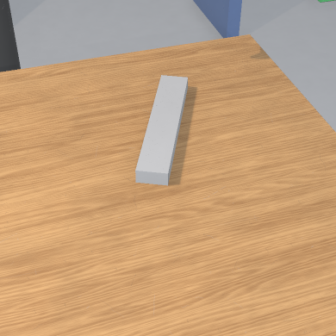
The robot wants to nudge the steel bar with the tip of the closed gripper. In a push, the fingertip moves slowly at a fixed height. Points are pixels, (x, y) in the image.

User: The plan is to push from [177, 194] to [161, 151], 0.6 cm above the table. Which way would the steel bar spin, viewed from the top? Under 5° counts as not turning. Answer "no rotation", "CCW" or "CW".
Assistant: CW
